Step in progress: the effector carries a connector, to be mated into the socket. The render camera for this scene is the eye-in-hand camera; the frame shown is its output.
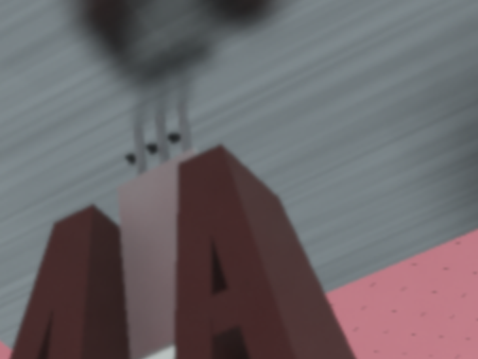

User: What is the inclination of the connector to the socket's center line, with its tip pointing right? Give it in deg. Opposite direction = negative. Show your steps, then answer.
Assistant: Tip at [159, 118]
10 mm back along its center line: [169, 203]
If it were straight, that would be at [156, 199]
The difference has a component of 13.5 px right
At about 11.17 px/mm, that's 13.5 / 11.17 = 1.2 mm
Its tail end leans asin(1.2 / 10) = 7° that way, so its tip points left
Final answer: -7
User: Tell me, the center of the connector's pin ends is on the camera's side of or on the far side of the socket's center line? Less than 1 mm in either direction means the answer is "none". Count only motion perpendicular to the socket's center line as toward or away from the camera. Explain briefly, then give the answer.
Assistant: Tip at [159, 118], socket at [153, 149]
Gap along the axis ≈ 0.4 mm
Pushed straight in, it lands at [160, 115]
Its miss has a component of 34.3 px towards the camera
Scale that way ≈ 7.28 px/mm
Offset = 34.3 / 7.28 = 4.7 mm
Final answer: camera's side
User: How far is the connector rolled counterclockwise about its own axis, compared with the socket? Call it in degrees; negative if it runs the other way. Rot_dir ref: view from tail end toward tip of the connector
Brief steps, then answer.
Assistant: Across its tip, its midline runs from [134, 131] to [185, 104]
Matched to the socket, that would run from [135, 132] to [185, 103]
So it's rolled about 2° clockwise
Final answer: -2
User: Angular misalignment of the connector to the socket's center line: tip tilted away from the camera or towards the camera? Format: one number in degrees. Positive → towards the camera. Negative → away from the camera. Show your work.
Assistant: If it were straight, the connector would be seen about 46° from end-on
It's seen about 49° from end-on
Its tail end leans 49 - 46 = 3° away from the camera, so its tip points towards the camera
Final answer: +3
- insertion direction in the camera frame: [0.07, -0.59, 0.80]
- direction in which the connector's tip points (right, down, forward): [-0.05, -0.63, 0.77]
